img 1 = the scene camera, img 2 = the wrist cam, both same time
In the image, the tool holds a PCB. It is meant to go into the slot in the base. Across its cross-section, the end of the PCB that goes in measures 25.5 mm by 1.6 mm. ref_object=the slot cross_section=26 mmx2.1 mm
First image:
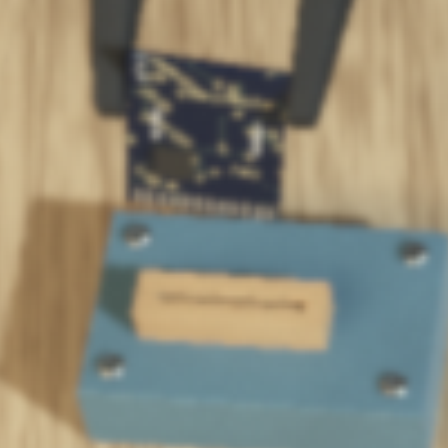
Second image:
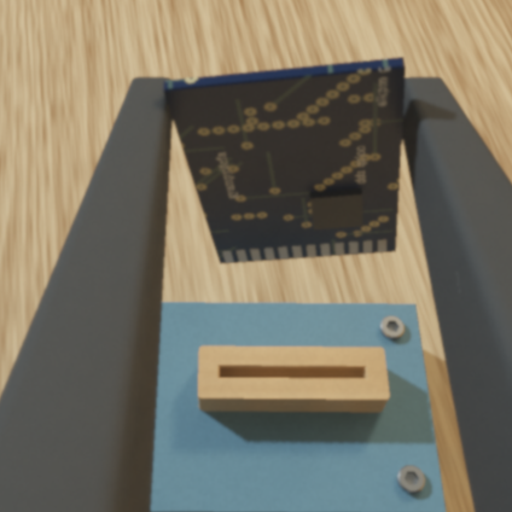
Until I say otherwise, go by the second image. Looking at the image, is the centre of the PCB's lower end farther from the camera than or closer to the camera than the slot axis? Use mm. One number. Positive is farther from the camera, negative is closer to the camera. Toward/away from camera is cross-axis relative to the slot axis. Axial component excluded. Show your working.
The second image: tip at (306, 253), slot at (292, 372)
The first image: tip at (202, 208), slot at (231, 299)
Let g be the gap along the axis, d the offset away from the second image's camera, and s the offset to the right in the second image
s ≈ -1.1 mm
In the second image it looks 16.7 mm out along the axis: 0.36 g + 0.93 d + 0.01 s = 16.7
In the first image it looks 15.7 mm out along the axis: 0.56 g - 0.71 d + 0.42 s = 15.7
Solving: g = 34.6 mm, d = 4.6 mm
=> 4.6

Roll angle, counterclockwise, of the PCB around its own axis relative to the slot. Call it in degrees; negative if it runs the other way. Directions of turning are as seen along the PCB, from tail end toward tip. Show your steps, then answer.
Across its tip, its midline runs from (220, 259) to (395, 247)
Matched to the slot, that would run from (220, 259) to (395, 248)
So it's rolled about 0°
=> 0

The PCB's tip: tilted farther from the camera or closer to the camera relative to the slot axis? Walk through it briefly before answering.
Tip at (306, 253)
30 mm back along its center line: (289, 131)
If it were straight, that would be at (327, 128)
The difference has a component of 7.8 px closer to the camera
At about 6.83 px/mm, that's 7.8 / 6.83 = 1.1 mm
Its tail end leans asin(1.1 / 30) = 2° that way, so its tip points farther from the camera
=> farther

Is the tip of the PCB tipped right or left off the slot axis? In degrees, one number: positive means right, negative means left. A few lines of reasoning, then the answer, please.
Tip at (306, 253)
30 mm back along its center line: (289, 131)
If it were straight, that would be at (327, 128)
The difference has a component of 36.8 px left
At about 8.68 px/mm, that's 36.8 / 8.68 = 4.2 mm
Its tail end leans asin(4.2 / 30) = 8° that way, so its tip points right
=> 8
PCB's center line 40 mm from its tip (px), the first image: (208, 64)
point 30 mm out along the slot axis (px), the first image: (210, 200)
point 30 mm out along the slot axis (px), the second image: (306, 297)
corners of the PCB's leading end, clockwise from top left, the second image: (220, 255), (394, 242), (396, 252), (220, 264)
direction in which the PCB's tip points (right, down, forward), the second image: [0.15, 0.58, 0.80]
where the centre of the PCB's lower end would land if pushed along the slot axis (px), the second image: (290, 346)
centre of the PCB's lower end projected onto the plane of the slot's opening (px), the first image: (227, 322)

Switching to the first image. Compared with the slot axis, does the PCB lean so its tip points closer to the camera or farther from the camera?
farther

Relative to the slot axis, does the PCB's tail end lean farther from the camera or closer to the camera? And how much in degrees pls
closer, 2 degrees
